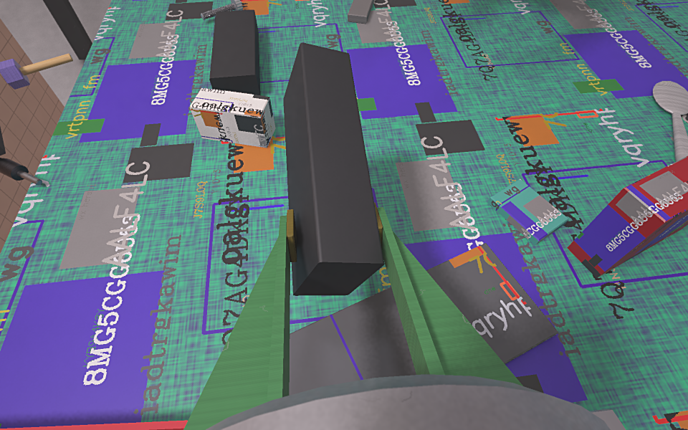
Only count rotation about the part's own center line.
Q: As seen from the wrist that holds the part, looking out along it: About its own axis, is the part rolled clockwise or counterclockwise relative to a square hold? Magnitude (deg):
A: 19° clockwise

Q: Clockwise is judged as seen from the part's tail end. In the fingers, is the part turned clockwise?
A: Yes

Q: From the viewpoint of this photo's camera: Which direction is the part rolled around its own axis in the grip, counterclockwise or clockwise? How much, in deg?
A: 19° clockwise

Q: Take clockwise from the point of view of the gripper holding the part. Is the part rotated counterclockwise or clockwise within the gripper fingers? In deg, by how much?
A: 19° clockwise
